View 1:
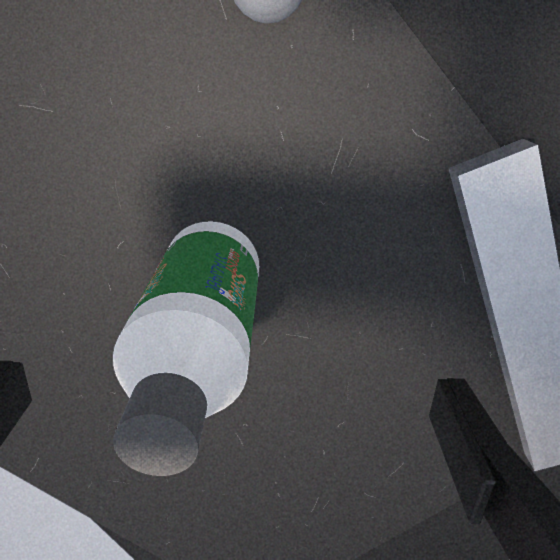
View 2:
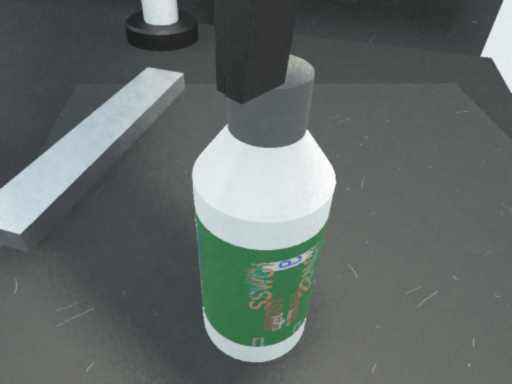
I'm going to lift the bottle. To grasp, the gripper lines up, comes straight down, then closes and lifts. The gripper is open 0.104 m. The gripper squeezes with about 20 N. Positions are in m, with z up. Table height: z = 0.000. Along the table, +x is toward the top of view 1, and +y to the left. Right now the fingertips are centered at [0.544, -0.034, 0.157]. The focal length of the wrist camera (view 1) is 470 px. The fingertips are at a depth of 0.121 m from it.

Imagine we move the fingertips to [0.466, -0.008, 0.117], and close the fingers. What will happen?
The fingers miss it, and close on air.

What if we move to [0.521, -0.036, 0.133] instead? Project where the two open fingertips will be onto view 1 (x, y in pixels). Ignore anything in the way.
[88, 388] and [408, 400]

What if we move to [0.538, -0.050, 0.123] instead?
[133, 327] and [450, 340]

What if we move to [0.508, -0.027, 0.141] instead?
[60, 435] and [381, 447]
